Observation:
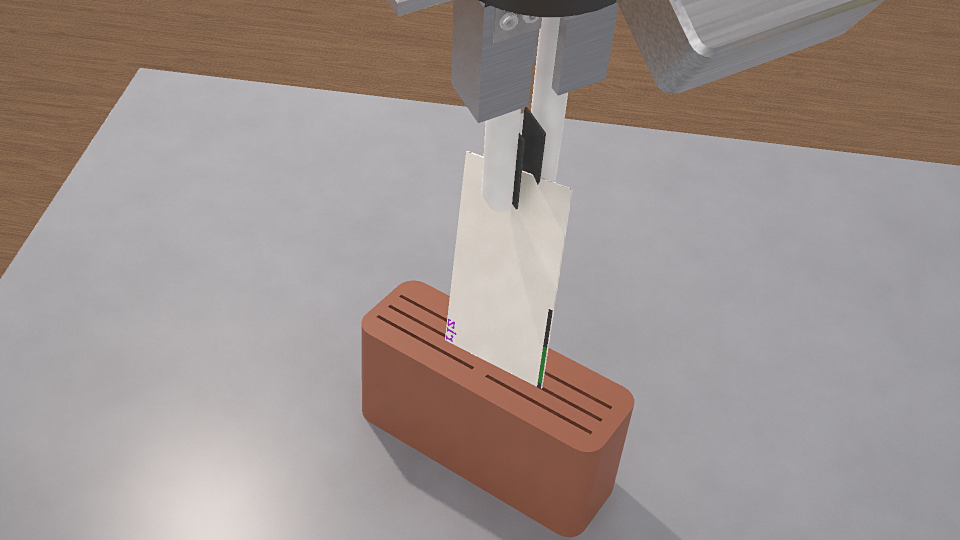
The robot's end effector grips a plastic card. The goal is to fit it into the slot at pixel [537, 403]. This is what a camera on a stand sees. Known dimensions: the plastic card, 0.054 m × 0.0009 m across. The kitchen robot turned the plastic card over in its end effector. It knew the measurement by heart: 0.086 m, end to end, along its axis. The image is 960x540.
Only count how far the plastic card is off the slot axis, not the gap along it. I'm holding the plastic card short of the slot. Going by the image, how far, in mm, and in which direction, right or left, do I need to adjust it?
21.9 mm, right

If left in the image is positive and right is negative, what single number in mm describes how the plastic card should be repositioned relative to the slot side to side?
-21.9 mm

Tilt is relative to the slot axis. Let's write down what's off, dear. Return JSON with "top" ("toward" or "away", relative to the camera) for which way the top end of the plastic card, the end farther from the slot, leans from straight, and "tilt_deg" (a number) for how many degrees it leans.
{"top": "away", "tilt_deg": 20}

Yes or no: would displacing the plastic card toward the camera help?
No

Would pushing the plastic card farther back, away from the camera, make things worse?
No

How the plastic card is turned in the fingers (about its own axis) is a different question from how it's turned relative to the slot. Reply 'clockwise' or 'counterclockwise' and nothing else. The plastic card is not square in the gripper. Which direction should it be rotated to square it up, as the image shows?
clockwise

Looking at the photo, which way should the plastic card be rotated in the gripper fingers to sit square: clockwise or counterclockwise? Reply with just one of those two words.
clockwise

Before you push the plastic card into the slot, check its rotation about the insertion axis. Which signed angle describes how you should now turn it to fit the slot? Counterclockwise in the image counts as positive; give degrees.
+9°
